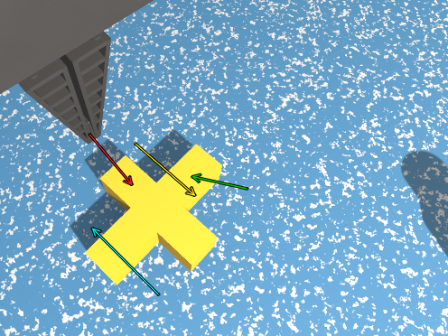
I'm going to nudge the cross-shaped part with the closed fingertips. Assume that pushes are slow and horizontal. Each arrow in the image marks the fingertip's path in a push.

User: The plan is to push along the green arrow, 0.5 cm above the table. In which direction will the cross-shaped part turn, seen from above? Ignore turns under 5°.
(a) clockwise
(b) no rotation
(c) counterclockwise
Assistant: c

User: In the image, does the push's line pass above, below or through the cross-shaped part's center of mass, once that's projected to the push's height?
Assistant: Above it
